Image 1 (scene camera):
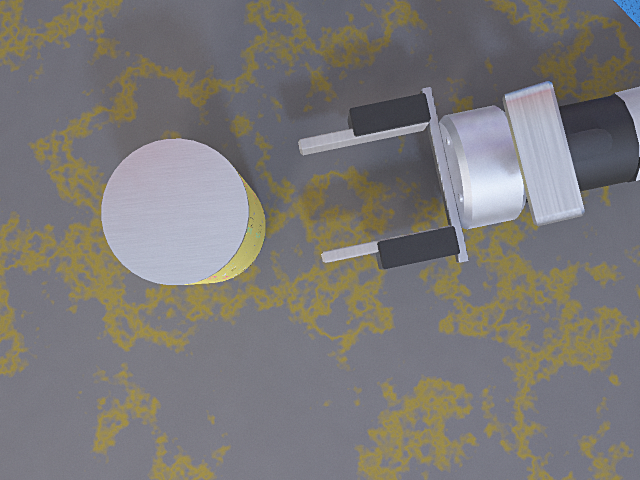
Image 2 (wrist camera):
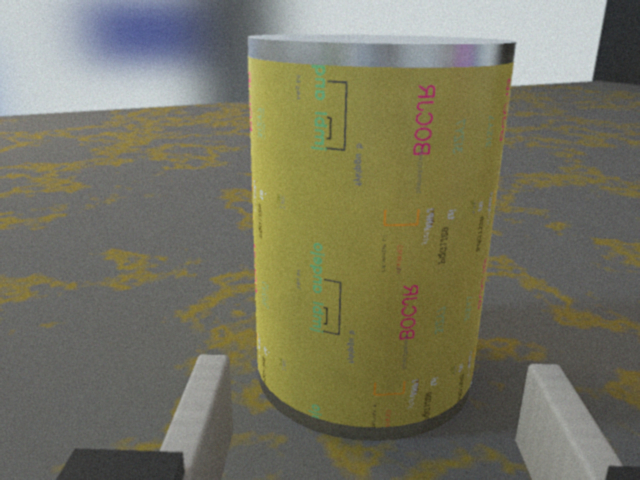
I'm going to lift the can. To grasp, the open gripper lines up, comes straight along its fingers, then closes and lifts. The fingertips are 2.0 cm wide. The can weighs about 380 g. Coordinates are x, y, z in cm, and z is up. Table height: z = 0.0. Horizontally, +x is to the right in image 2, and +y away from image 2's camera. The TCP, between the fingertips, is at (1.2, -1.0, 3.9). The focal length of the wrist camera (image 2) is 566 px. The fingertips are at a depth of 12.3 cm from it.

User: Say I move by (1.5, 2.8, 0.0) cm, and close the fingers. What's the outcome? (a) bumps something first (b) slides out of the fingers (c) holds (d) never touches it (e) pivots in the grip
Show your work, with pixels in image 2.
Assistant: Open fingertips: (304, 326) and (541, 332)
Their height above the table: 3.9 cm
Way in: clear.
Between the pads: nothing. They close 0.3 cm short of it.
Answer: d

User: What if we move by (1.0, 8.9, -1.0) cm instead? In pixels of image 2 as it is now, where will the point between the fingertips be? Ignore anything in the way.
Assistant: (380, 268)

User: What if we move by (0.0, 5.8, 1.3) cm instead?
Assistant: (360, 241)

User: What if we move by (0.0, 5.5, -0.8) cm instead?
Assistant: (358, 307)

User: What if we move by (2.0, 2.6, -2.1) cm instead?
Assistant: (436, 400)
